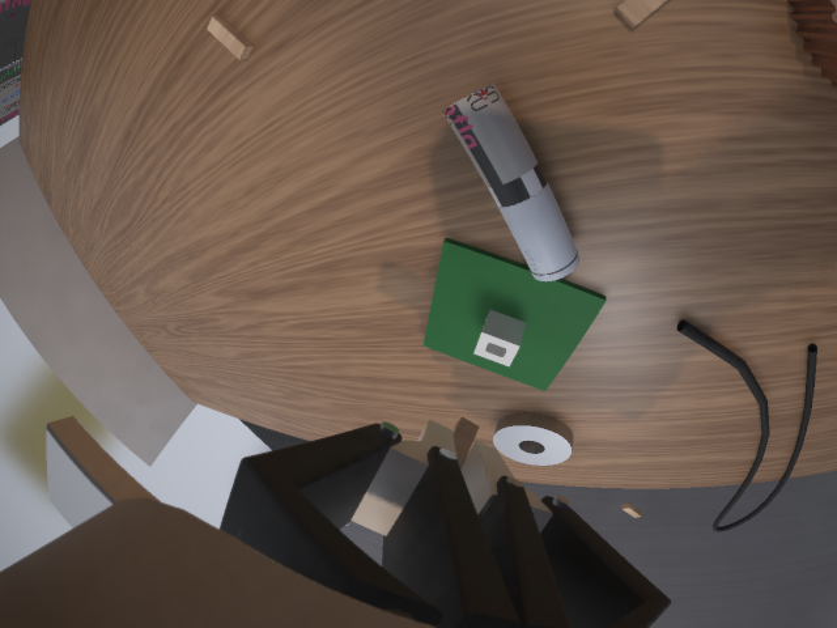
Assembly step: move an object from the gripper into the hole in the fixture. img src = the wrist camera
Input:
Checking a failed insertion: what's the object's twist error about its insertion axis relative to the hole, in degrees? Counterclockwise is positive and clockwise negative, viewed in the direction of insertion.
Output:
-10°
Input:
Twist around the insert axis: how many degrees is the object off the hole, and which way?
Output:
10°, clockwise
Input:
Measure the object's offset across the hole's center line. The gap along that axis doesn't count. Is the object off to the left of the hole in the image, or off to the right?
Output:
It's off to the left.
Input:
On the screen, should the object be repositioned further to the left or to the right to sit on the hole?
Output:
It should be repositioned further to the right.
